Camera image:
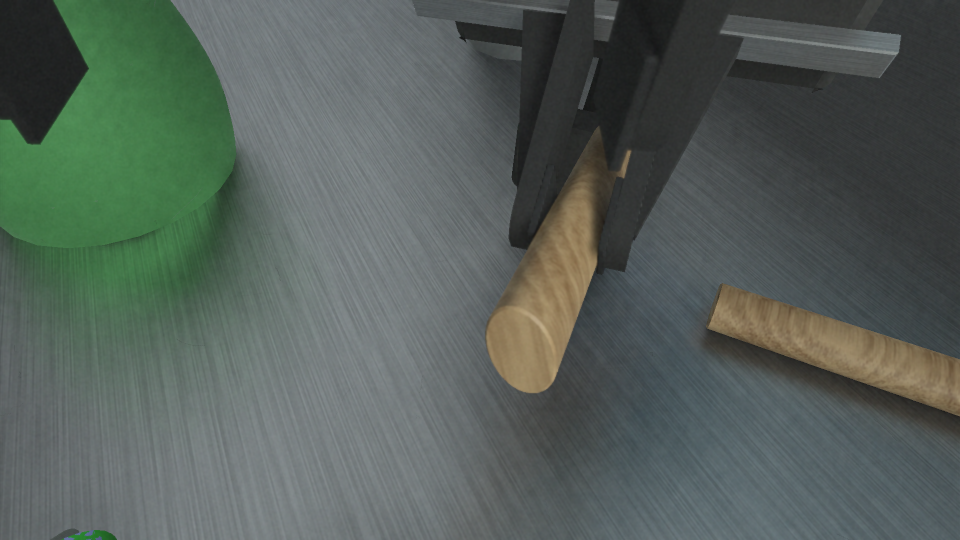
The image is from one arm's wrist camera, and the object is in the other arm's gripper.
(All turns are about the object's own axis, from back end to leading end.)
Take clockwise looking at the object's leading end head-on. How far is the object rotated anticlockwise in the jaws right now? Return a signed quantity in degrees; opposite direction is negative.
17
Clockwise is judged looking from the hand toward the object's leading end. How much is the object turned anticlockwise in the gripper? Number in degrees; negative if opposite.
-17
